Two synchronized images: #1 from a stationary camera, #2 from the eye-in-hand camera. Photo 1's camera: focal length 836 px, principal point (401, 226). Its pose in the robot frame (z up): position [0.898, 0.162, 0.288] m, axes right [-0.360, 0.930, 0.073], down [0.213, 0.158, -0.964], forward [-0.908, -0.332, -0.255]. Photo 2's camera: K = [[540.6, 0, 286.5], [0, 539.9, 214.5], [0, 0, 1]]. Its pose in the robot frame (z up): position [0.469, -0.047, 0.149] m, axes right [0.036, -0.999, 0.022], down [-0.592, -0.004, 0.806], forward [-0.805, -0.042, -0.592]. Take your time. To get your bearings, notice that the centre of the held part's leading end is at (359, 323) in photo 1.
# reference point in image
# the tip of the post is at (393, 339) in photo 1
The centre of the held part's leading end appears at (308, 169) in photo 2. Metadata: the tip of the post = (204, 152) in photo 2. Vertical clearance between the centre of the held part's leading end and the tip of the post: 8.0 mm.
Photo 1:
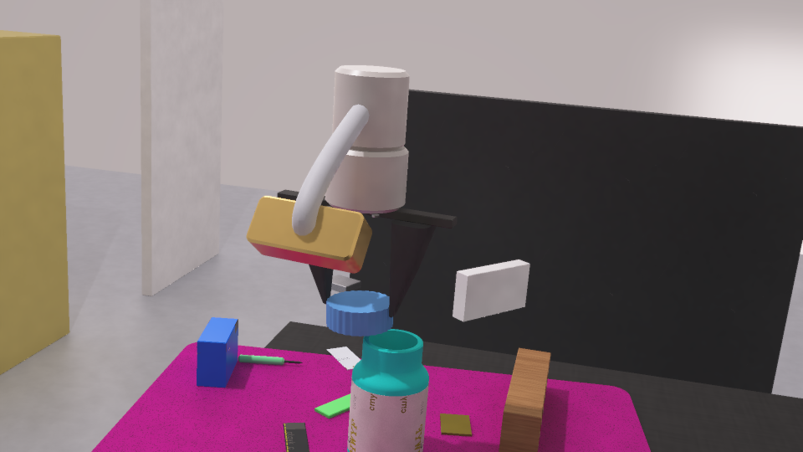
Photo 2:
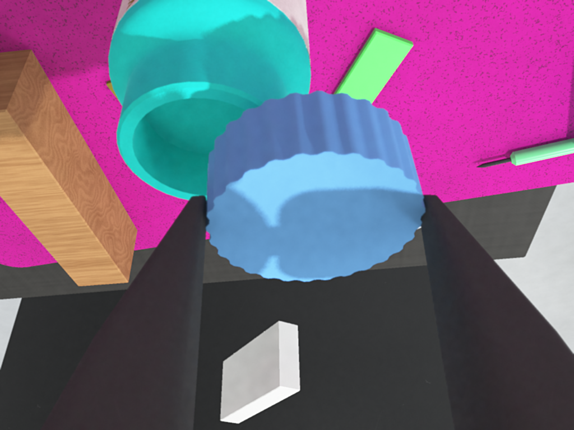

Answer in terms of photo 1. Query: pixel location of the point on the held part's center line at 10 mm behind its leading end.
(359, 310)
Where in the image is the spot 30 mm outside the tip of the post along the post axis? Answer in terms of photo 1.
(396, 300)
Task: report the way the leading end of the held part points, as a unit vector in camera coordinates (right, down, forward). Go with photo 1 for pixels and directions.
[-0.03, 0.97, 0.25]
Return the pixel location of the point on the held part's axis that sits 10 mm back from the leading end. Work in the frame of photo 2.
(312, 201)
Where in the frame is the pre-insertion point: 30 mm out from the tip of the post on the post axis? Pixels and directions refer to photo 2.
(195, 251)
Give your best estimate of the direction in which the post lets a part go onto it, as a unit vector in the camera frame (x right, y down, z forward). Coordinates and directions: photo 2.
[-0.02, -0.81, 0.59]
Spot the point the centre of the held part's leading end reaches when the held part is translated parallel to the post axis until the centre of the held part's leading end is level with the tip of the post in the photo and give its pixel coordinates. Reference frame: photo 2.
(307, 145)
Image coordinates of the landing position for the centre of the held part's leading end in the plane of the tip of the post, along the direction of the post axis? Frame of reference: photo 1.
(359, 333)
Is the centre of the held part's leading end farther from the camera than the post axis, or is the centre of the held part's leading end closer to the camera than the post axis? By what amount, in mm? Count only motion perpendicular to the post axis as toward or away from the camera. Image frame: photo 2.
3.4 mm closer
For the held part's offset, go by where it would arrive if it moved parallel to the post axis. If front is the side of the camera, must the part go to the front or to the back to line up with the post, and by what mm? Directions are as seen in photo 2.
To the back, 3.4 mm.
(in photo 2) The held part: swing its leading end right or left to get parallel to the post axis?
Right
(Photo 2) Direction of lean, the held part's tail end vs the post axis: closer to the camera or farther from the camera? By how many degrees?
1 deg closer
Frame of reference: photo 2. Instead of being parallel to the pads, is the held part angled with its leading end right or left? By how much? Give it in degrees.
2 deg left
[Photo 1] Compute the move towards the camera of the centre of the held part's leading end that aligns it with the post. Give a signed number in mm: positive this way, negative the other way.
6.8
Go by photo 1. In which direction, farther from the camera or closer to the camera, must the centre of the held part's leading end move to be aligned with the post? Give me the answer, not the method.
Closer
